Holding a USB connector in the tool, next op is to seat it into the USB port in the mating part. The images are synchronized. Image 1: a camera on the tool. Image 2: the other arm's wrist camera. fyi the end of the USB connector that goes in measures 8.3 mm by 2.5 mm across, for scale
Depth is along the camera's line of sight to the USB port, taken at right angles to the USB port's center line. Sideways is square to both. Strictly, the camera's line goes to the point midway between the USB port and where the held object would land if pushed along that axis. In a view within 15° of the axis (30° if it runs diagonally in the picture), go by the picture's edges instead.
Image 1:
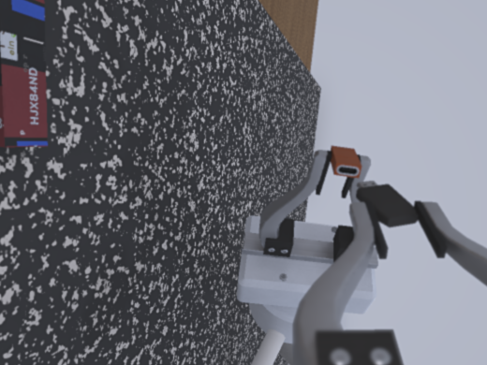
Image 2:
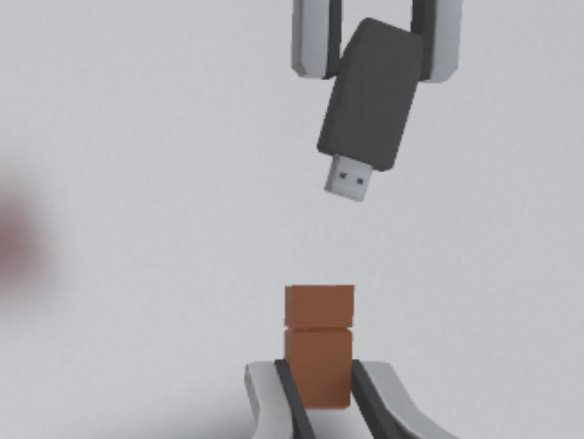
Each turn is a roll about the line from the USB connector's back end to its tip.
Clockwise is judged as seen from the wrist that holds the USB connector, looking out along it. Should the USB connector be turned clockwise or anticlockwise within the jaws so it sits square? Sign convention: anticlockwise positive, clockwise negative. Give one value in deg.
0
